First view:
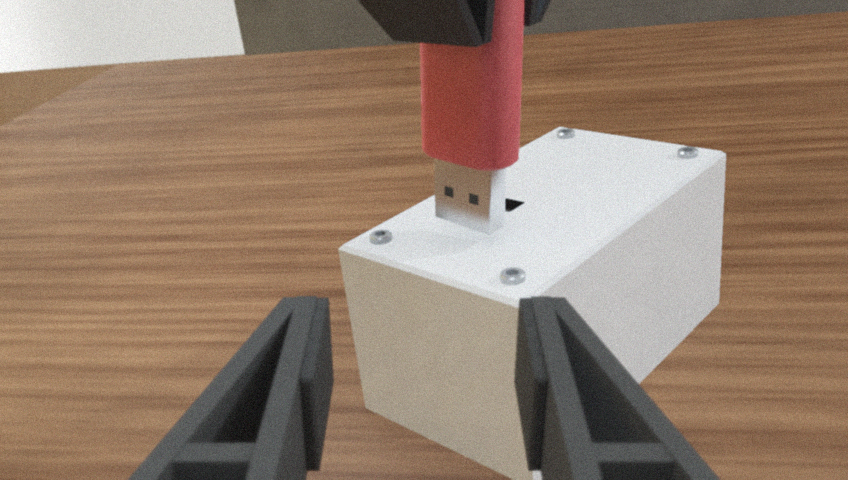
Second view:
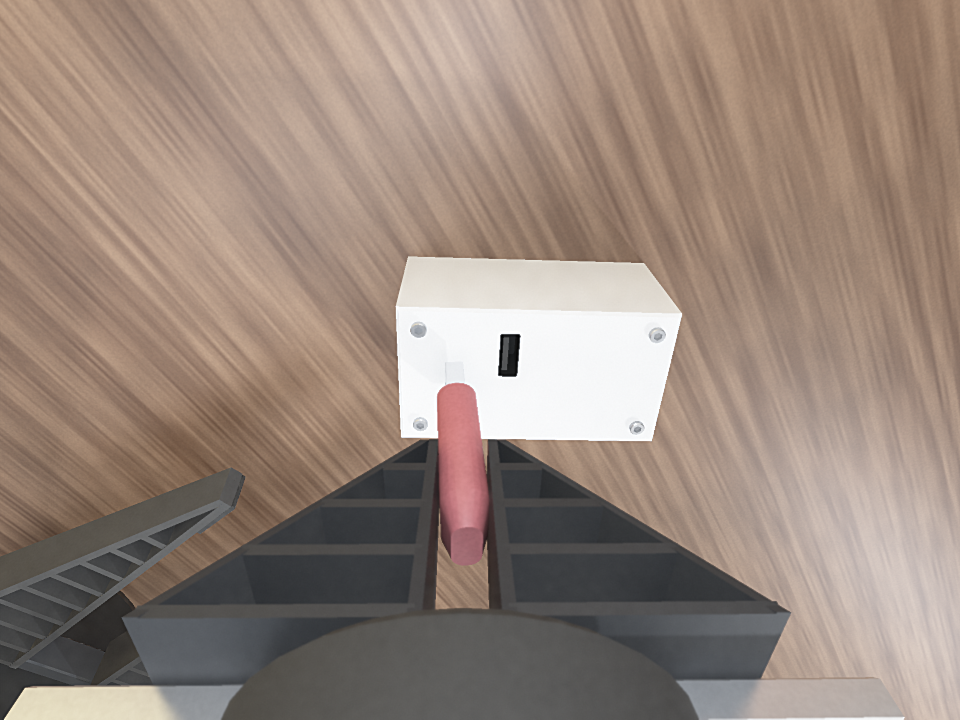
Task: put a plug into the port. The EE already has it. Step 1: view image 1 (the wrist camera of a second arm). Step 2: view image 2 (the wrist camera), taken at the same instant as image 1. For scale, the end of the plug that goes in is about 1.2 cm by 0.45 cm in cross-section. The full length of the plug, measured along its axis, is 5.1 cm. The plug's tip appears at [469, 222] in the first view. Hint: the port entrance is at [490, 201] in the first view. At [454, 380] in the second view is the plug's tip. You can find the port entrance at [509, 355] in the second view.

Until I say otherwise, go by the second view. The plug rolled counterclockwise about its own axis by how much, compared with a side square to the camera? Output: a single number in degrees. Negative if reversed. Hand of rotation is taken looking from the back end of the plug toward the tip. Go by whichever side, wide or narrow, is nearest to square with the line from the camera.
-3
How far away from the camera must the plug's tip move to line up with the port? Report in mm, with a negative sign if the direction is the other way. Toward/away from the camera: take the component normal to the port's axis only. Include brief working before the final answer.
The second view: tip at [454, 380], port at [509, 355]
The first view: tip at [469, 222], port at [490, 201]
Let g be the gap along the axis, d the offset away from the second view's camera, and s the offset to the right in the second view
s ≈ -14.2 mm
In the second view it looks 4.5 mm out along the axis: 0.5 g + 0.86 d + 0.08 s = 4.5
In the first view it looks -3.3 mm out along the axis: 0.92 g - 0.23 d + 0.32 s = -3.3
Solving: g = 2.6 mm, d = 5.0 mm
=> -5.0
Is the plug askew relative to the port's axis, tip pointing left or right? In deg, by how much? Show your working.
Tip at [454, 380]
50 mm back along its center line: [466, 543]
If it were straight, that would be at [449, 531]
The difference has a component of 16.1 px right
At about 5.55 px/mm, that's 16.1 / 5.55 = 2.9 mm
Its back end leans asin(2.9 / 50) = 3° that way, so its tip points left
=> left, 3°
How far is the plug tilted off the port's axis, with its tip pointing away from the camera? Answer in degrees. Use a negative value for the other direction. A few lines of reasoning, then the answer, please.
Tip at [454, 380]
50 mm back along its center line: [466, 543]
If it were straight, that would be at [449, 531]
The difference has a component of 14.1 px away from the camera
At about 3.92 px/mm, that's 14.1 / 3.92 = 3.6 mm
Its back end leans asin(3.6 / 50) = 4° that way, so its tip points towards the camera
=> -4
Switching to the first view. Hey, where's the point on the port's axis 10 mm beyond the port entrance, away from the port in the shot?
[486, 151]
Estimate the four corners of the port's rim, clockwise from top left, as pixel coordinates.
[456, 199], [473, 190], [526, 202], [509, 212]
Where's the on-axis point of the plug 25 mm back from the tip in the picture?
[470, 79]
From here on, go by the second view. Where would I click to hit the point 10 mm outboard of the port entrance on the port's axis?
[511, 376]
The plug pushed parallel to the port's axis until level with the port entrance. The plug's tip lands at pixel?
[454, 375]
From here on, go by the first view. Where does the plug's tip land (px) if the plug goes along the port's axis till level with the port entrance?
[470, 236]
